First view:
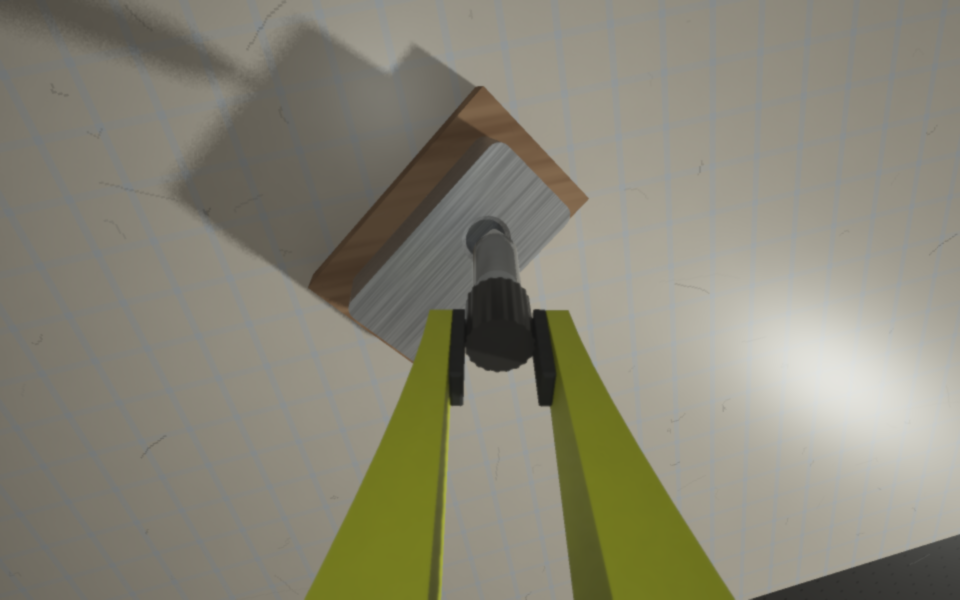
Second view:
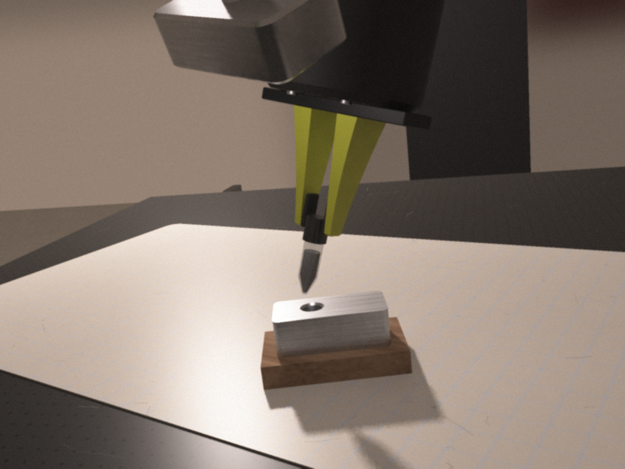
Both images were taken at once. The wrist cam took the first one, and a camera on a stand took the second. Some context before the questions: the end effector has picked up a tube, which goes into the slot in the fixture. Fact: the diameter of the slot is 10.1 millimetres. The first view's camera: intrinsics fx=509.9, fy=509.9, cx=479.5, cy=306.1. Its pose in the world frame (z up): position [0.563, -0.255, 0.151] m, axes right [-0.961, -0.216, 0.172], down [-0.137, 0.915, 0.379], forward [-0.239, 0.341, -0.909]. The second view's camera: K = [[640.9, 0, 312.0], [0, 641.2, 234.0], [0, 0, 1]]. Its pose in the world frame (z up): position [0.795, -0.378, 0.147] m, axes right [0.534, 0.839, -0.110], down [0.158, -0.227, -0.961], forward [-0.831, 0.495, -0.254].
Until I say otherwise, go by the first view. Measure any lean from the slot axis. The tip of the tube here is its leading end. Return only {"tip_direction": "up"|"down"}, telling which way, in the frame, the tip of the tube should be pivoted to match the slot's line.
{"tip_direction": "down"}
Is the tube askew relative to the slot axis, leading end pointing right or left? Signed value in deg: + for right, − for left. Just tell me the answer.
+9
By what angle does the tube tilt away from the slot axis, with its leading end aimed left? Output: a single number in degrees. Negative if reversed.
-9
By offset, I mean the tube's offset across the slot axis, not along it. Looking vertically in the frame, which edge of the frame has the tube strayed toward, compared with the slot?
The top edge
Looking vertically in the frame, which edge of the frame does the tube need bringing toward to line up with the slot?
The bottom edge
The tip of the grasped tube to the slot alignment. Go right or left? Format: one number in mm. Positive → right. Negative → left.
-0.1
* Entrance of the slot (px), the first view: (486, 240)
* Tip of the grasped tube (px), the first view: (494, 233)
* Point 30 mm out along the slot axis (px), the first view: (515, 281)
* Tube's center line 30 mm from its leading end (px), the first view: (498, 313)
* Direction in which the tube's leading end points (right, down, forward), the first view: [0.00, -0.60, 0.80]
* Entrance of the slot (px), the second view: (311, 306)
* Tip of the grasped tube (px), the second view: (304, 293)
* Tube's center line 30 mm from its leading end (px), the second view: (315, 234)
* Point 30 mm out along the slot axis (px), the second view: (305, 249)
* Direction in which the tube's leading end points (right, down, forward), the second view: [-0.18, 0.96, 0.19]
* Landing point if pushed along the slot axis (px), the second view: (306, 309)
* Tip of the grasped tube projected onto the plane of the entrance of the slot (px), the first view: (487, 225)
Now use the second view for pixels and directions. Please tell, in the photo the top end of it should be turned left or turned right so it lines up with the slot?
left
